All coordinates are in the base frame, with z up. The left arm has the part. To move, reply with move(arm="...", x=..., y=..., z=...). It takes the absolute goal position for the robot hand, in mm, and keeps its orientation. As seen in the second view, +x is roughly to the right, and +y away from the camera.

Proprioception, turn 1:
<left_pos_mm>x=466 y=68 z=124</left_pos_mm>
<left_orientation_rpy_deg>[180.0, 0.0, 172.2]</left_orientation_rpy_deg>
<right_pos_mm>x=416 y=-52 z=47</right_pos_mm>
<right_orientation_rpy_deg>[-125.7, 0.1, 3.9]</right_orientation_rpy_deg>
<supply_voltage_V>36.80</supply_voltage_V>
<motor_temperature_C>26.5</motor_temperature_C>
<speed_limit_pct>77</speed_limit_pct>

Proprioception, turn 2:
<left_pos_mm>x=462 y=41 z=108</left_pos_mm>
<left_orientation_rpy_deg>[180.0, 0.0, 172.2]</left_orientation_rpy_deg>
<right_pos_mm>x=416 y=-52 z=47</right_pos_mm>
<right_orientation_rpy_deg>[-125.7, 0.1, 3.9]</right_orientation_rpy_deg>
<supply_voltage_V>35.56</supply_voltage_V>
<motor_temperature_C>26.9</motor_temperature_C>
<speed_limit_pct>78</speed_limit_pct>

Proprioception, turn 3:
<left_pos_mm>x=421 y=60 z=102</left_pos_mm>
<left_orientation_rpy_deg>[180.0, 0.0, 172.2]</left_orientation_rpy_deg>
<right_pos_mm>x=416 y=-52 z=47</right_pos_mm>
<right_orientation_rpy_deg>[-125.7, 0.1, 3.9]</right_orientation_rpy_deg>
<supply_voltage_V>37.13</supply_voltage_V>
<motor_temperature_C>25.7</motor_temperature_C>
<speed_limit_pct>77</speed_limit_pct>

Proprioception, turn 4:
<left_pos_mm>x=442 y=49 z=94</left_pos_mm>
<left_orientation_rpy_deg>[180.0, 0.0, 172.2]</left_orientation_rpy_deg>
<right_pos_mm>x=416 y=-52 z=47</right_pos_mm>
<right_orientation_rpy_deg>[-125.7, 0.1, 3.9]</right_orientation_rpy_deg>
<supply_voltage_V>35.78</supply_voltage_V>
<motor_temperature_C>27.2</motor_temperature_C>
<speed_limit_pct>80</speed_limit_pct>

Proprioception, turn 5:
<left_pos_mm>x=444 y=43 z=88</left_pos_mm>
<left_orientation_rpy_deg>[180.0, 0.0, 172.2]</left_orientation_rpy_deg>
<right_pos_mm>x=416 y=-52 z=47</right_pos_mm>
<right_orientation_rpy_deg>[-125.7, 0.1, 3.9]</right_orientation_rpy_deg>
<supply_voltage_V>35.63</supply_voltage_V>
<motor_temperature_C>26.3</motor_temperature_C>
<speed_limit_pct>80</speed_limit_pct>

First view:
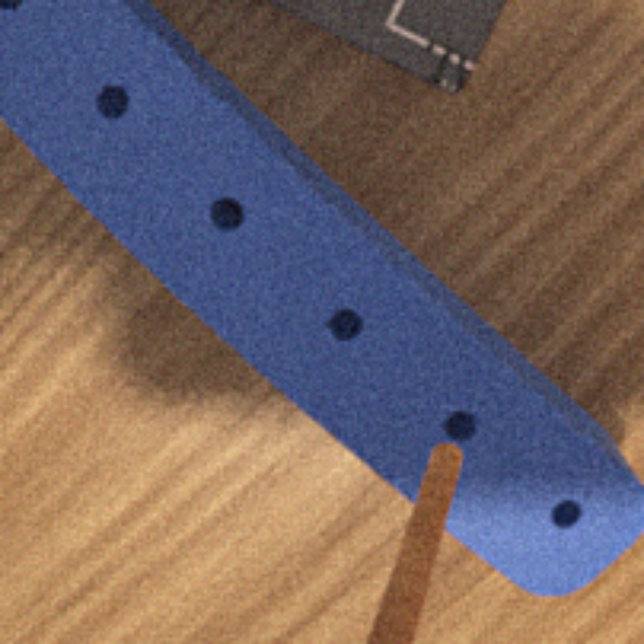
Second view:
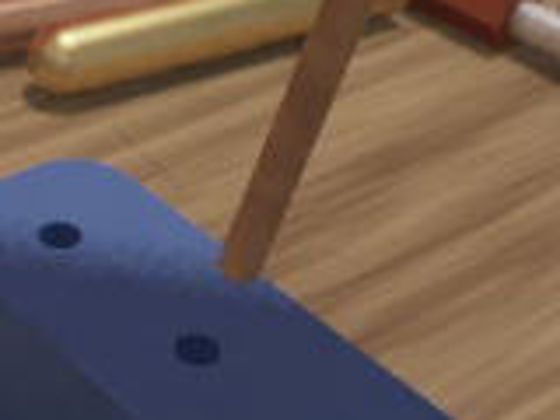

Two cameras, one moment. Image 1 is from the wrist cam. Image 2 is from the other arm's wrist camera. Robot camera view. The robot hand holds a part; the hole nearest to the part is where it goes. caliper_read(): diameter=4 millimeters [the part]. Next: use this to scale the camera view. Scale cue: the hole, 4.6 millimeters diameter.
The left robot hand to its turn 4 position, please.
move(arm="left", x=442, y=49, z=94)

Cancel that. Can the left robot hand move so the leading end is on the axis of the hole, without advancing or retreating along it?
move(arm="left", x=441, y=43, z=88)
